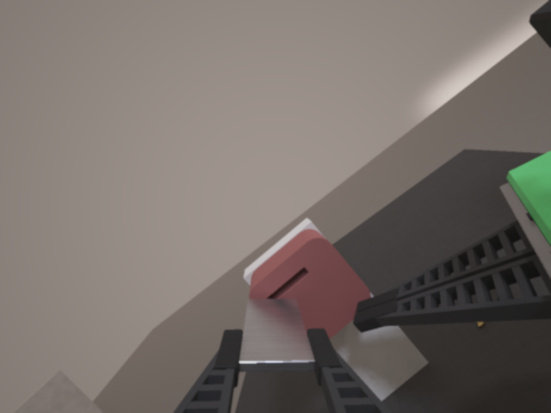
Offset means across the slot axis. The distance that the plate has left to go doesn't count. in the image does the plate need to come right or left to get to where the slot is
right

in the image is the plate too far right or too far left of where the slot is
too far left

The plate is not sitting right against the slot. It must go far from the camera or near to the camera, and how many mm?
Near to the camera, by 8.2 mm.

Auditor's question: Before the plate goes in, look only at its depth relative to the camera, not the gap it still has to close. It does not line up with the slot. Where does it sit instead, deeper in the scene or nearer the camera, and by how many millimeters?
Deeper in the scene, 8.2 mm

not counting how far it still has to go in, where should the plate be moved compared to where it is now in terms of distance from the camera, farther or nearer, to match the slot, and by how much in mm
nearer, 8.2 mm

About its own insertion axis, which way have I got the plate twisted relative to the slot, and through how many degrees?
Clockwise, through 41 degrees.

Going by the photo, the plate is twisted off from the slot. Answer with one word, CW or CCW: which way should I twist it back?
CCW

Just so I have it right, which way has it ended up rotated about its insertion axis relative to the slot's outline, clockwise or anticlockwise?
Clockwise
